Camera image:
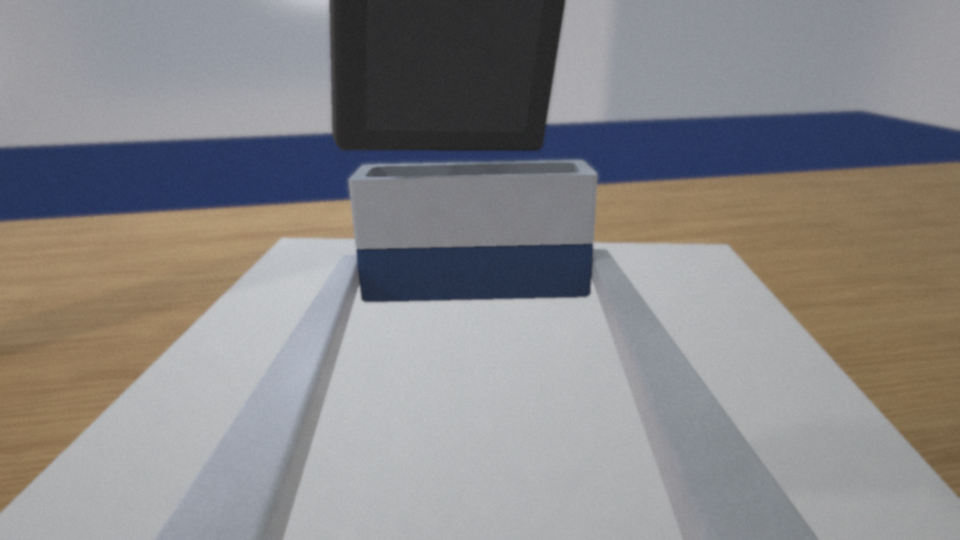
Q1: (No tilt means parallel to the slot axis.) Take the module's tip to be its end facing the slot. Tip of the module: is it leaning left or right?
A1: Left.
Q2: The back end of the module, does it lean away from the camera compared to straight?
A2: No
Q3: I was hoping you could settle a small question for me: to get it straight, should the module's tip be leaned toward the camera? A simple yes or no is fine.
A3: Yes
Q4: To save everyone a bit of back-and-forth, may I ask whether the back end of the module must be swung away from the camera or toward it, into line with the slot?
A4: Away
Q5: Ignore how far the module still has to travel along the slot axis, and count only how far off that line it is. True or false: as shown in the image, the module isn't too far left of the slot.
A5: False
